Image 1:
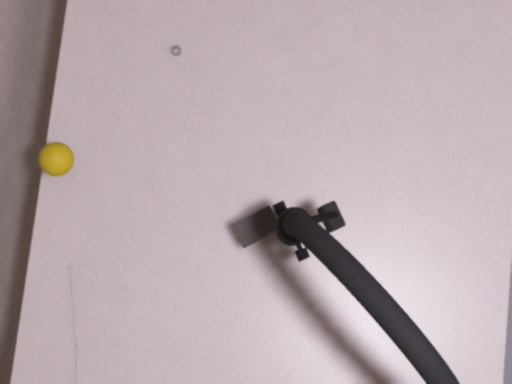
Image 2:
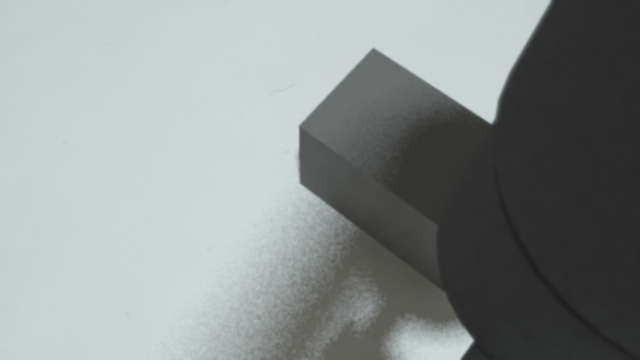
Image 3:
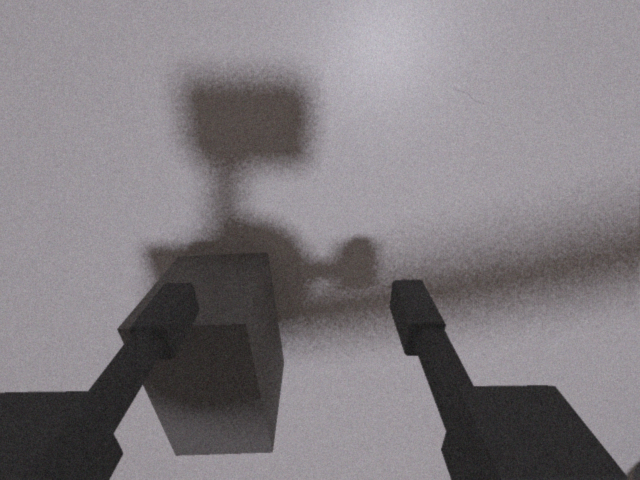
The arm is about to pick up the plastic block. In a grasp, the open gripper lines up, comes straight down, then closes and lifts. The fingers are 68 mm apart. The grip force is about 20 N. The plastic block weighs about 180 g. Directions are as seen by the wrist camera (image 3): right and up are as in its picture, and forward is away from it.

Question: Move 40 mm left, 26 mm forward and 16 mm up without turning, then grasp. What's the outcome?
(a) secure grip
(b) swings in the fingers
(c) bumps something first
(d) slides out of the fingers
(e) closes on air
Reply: e
